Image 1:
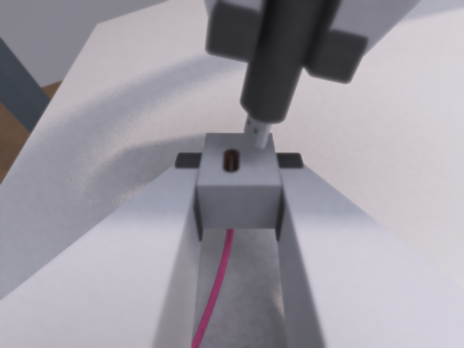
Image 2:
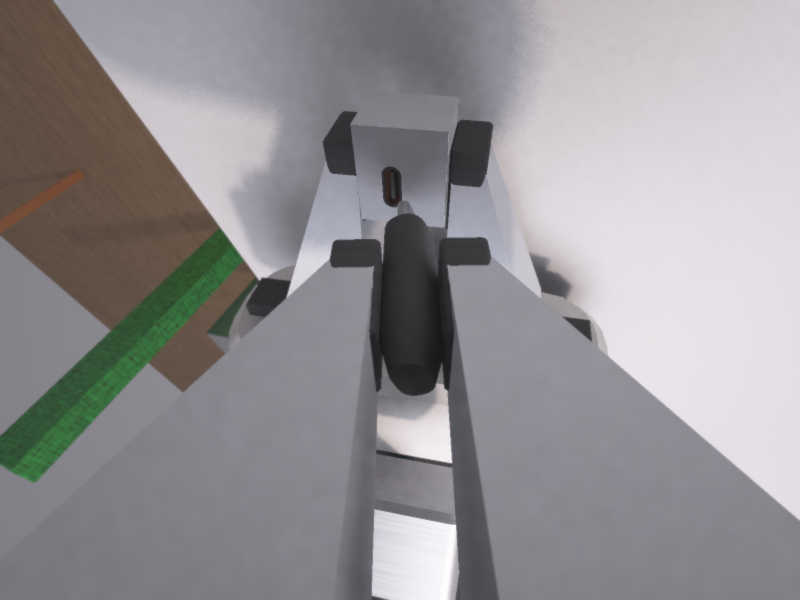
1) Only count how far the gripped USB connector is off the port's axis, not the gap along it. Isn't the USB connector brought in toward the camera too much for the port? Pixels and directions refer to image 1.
Yes
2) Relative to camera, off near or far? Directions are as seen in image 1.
Near
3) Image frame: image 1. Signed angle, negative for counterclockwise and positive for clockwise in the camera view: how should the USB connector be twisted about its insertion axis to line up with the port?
23°
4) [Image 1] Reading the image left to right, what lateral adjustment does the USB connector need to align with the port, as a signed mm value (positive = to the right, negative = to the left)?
-5.3 mm
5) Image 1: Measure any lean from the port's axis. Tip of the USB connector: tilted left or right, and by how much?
Left by 12°
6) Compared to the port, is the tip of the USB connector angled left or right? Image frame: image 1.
Left.
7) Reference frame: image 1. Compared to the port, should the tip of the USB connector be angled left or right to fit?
Right.
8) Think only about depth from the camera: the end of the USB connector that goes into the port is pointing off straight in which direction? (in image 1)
Toward the camera
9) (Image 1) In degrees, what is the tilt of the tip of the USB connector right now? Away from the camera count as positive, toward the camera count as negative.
-2°
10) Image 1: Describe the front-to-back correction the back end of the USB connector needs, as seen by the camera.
Leaning toward the camera
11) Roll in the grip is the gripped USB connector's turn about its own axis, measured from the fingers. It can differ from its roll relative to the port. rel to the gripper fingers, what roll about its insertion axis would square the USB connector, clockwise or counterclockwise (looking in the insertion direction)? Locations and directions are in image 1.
clockwise
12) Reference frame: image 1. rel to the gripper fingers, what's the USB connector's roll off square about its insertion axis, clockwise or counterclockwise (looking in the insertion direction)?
counterclockwise
